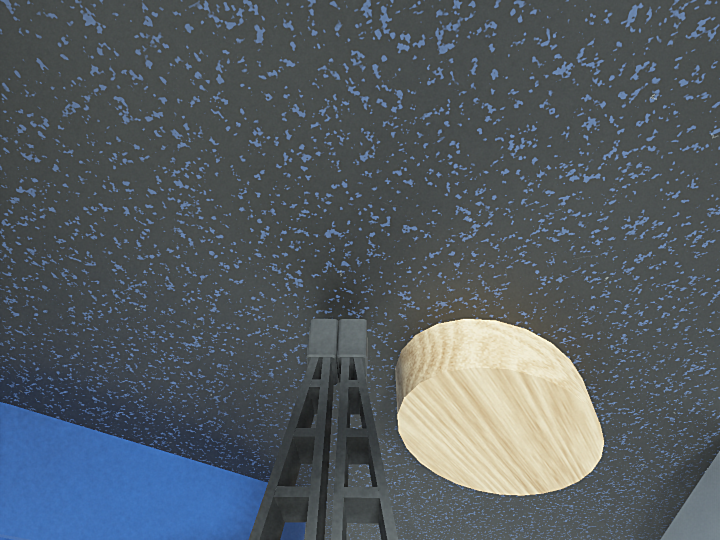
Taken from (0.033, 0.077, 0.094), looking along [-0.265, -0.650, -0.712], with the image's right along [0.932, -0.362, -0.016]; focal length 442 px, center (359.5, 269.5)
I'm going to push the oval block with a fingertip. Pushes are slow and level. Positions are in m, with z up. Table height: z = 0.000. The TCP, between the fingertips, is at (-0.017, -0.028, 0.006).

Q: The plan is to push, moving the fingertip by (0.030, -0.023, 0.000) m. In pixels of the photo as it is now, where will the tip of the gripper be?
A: (447, 353)

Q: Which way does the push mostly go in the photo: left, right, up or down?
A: right

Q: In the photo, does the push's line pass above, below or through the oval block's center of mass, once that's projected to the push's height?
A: Above it

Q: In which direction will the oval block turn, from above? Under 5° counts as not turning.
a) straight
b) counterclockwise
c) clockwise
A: c

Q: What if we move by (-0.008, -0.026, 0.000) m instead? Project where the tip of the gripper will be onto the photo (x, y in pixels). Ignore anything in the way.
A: (347, 378)
